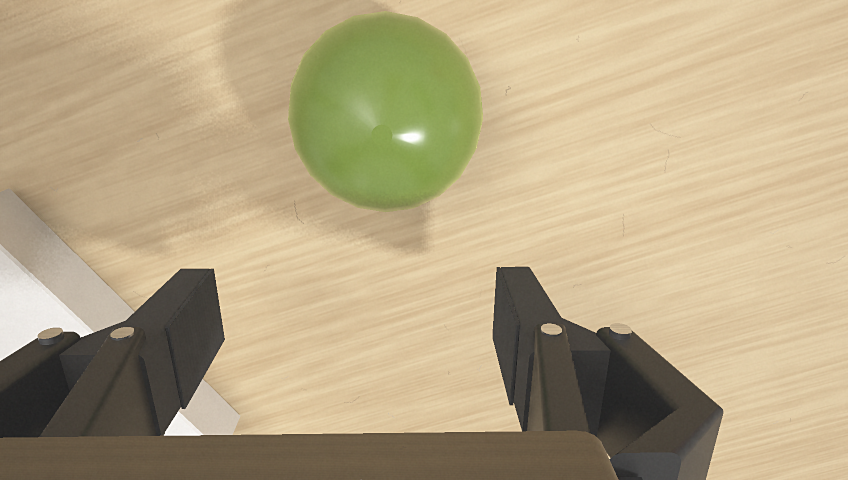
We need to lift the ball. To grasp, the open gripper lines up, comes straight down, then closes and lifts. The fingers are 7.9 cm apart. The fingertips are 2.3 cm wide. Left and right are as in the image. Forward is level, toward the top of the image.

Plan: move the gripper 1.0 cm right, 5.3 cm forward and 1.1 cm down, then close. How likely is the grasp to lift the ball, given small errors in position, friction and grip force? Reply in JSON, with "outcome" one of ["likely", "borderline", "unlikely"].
{"outcome": "likely"}
